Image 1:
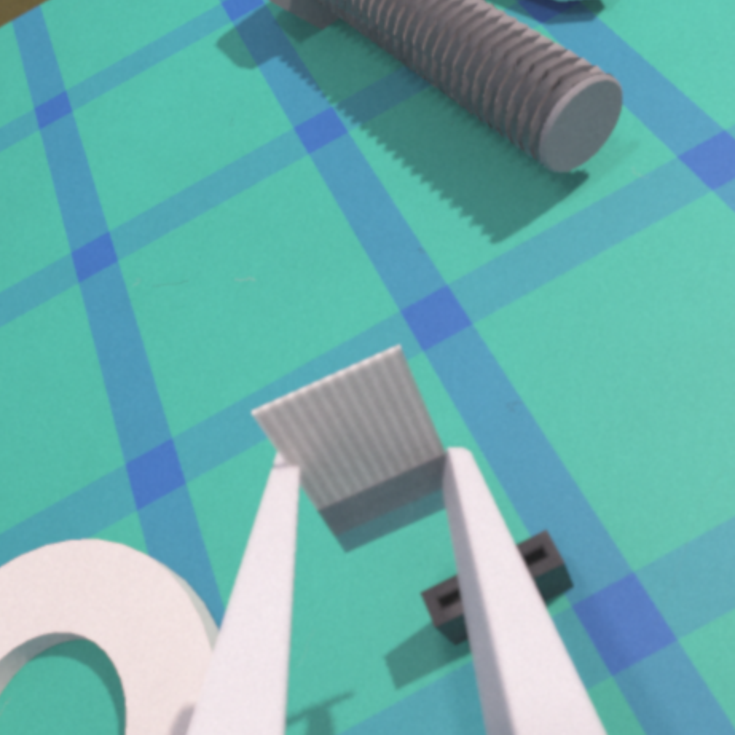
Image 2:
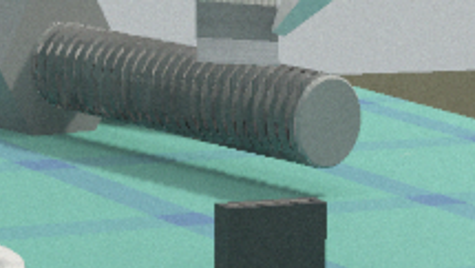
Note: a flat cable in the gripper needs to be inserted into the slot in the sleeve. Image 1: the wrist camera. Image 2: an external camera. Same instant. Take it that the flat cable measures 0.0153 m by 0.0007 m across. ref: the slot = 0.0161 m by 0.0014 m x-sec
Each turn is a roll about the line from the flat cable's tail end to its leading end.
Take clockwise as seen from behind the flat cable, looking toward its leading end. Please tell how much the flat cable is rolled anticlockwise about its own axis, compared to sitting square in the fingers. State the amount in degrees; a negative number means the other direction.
16
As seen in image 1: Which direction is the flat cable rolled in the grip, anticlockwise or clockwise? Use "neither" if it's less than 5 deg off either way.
anticlockwise
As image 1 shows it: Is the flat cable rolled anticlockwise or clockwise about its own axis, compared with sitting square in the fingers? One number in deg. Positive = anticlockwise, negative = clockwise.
16
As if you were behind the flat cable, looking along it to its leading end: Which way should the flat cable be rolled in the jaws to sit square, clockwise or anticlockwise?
clockwise
